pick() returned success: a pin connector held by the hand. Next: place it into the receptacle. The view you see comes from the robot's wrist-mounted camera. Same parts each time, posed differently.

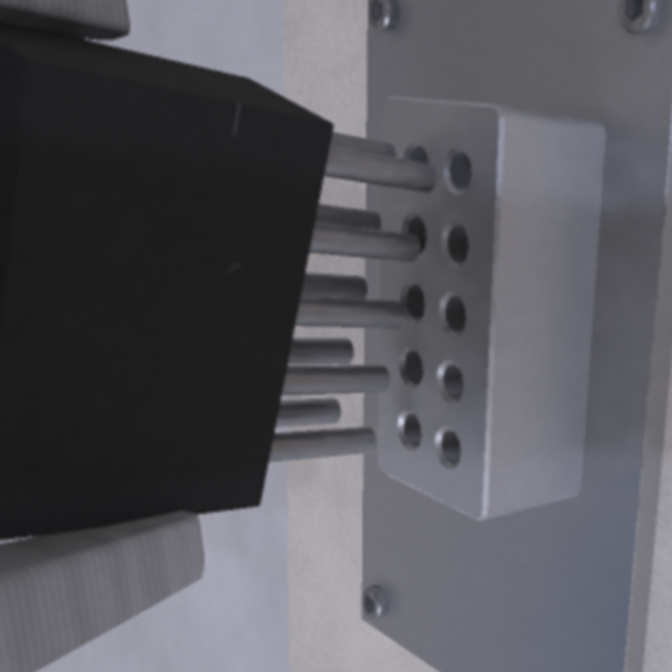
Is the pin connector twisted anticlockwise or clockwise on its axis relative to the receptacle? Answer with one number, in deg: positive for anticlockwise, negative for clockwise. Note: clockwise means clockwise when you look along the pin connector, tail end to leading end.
-12

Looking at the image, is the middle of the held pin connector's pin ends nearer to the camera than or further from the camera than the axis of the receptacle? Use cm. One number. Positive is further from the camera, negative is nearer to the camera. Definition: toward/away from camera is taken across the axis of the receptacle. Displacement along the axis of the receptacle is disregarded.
0.45

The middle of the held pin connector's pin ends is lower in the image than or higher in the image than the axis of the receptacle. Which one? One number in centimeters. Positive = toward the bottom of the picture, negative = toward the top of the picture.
-0.10

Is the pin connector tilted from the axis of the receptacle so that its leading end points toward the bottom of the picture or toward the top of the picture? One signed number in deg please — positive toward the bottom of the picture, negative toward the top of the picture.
5

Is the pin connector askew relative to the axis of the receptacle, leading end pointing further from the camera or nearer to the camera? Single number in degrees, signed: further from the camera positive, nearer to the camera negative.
2
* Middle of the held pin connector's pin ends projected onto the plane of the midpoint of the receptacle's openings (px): [409, 300]
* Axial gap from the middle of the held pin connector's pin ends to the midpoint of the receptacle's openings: 0.40 cm

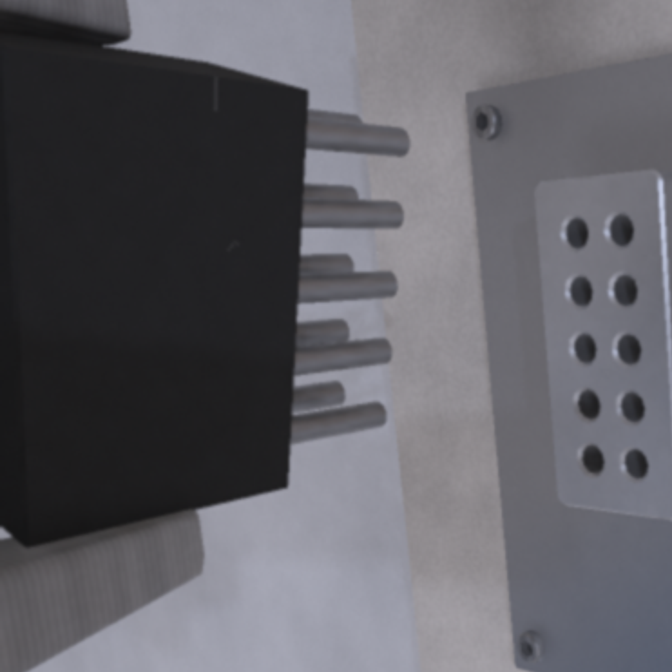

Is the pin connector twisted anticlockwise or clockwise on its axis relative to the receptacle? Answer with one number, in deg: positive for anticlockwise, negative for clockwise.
-16

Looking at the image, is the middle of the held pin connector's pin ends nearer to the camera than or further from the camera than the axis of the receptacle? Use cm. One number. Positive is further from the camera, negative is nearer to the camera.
0.99

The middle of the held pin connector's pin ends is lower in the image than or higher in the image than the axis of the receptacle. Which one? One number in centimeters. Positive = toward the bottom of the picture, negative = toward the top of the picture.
-1.20

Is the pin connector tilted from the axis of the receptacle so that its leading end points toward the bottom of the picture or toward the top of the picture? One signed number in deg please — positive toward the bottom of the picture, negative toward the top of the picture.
0

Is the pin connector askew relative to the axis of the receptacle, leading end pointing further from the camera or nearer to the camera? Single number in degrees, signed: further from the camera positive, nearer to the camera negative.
0
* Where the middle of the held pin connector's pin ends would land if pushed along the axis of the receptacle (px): [542, 268]
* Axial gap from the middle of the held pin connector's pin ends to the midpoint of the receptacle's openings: 2.81 cm

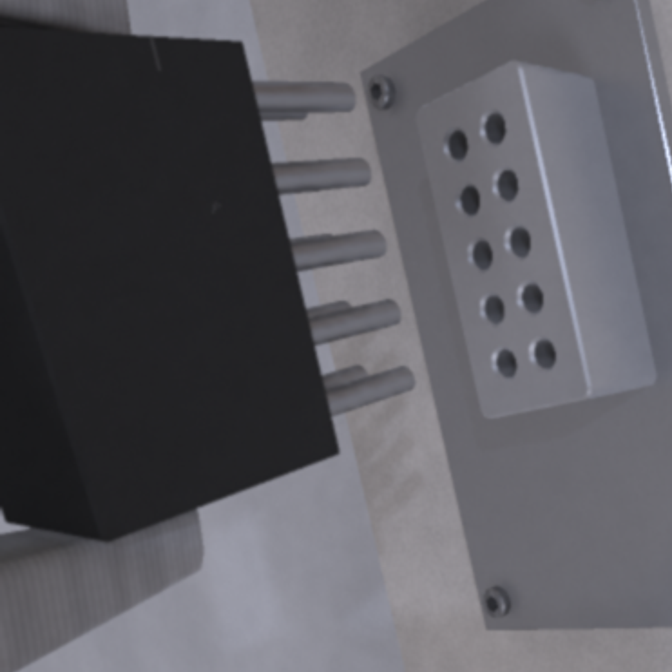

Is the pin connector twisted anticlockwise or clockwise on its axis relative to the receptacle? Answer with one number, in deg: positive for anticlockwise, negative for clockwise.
-11

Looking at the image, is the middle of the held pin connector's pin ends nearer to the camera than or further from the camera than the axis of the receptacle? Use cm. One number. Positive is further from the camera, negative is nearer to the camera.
-0.37

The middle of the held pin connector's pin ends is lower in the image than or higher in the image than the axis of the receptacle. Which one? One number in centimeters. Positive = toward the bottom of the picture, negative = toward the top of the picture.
-0.06

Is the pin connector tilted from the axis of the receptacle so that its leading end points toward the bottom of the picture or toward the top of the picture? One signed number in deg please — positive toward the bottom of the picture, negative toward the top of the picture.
-7

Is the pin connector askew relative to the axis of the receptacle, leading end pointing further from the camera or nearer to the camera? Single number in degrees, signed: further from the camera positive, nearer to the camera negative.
4
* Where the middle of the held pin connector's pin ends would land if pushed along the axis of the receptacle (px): [516, 243]
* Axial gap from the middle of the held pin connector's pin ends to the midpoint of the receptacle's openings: 2.53 cm

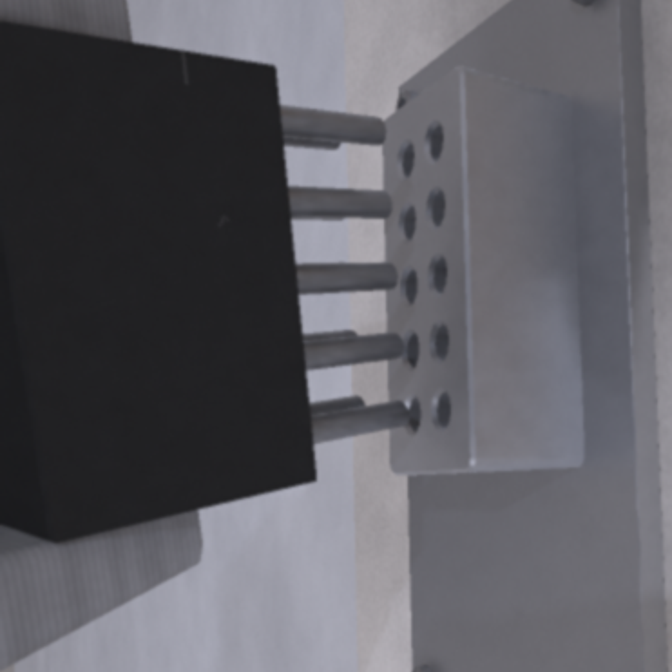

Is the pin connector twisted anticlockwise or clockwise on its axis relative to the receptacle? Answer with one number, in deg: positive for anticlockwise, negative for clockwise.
-10

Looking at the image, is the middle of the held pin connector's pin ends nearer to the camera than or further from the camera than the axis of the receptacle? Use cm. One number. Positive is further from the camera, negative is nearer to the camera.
0.05

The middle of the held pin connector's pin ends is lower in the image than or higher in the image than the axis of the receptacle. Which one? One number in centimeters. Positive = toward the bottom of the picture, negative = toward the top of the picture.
0.01

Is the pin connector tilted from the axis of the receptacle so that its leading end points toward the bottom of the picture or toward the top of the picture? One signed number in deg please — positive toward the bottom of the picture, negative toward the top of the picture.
-7

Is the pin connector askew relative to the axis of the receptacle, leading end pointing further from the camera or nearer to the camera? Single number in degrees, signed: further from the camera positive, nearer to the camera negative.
15
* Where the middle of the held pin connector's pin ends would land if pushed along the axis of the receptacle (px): [420, 281]
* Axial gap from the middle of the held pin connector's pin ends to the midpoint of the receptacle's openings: 0.64 cm

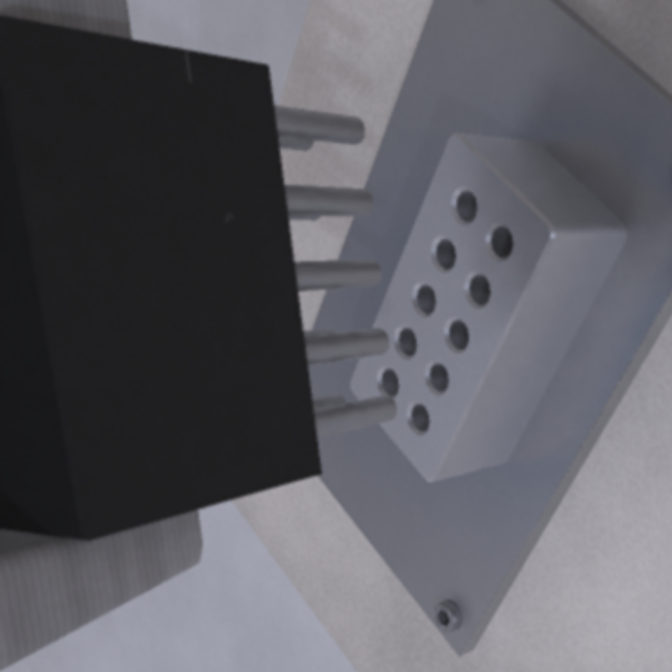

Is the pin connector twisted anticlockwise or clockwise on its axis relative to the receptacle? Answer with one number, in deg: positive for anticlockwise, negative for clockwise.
39

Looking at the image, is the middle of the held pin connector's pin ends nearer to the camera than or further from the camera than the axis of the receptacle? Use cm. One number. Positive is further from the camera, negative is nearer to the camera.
-0.83

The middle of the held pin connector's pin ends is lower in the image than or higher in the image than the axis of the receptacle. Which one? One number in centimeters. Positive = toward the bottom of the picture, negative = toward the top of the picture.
-0.63

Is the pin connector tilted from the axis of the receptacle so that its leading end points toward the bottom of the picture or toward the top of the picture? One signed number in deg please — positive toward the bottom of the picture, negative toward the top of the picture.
-1

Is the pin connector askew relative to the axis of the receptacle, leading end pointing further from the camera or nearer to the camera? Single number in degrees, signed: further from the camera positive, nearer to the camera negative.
8
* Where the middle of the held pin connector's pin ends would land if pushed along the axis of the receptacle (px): [475, 269]
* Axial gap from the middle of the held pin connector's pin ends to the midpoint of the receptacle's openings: 1.93 cm

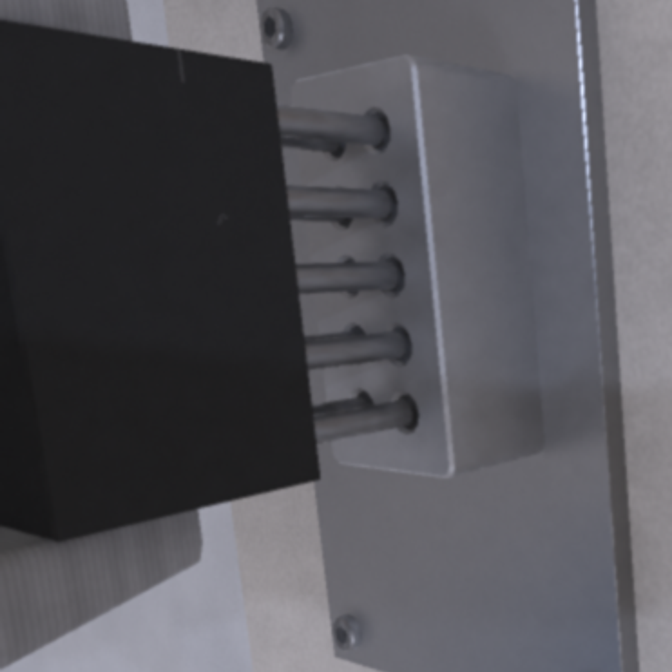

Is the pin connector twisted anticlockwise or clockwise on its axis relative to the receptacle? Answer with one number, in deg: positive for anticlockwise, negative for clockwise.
0

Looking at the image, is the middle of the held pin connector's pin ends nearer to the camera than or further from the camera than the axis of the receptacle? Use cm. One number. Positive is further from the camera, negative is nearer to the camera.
0.00

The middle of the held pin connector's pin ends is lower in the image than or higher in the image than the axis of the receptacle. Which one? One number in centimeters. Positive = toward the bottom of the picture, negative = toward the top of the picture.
0.00

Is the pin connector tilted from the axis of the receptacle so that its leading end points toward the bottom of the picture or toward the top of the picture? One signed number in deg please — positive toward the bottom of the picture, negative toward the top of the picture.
0

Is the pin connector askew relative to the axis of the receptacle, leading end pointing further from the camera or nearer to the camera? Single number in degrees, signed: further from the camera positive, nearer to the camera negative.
0
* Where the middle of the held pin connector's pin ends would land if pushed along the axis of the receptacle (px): [368, 276]
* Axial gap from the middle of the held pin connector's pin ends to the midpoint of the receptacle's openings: 0.01 cm

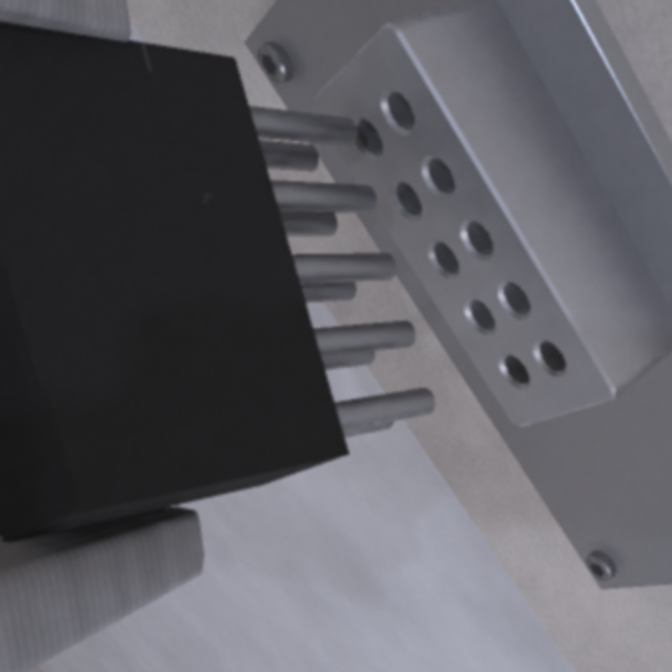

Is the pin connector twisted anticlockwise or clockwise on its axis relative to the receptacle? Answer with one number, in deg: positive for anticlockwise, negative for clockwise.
0

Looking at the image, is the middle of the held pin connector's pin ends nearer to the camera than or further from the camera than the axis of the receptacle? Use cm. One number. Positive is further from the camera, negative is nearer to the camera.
0.66

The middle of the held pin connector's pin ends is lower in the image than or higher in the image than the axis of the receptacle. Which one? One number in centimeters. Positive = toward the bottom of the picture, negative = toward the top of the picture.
-0.21

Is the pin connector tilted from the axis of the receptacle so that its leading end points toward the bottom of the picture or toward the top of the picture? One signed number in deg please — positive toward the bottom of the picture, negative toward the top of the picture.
20

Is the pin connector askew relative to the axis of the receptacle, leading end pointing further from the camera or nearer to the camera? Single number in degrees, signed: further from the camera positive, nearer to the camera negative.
9
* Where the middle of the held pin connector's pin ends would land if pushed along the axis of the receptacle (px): [423, 248]
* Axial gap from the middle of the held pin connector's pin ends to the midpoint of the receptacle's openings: 0.84 cm

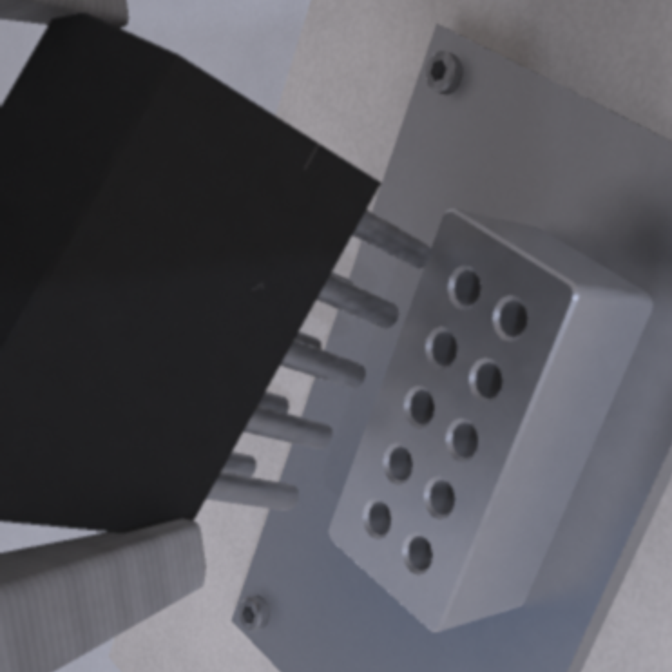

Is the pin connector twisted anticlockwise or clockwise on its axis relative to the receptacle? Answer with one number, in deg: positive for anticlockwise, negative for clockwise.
5

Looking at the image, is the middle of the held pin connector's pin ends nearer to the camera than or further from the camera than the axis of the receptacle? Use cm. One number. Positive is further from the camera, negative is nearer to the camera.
1.09

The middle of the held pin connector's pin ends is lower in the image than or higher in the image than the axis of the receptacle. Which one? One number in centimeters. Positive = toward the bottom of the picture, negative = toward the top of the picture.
-0.74

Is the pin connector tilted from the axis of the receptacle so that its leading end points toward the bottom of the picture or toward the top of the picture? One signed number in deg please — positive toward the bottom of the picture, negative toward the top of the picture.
14

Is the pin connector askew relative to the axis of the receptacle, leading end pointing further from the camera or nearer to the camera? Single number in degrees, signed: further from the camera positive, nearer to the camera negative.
9
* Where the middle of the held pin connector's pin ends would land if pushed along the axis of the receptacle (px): [375, 363]
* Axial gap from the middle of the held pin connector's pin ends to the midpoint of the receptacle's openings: 0.61 cm
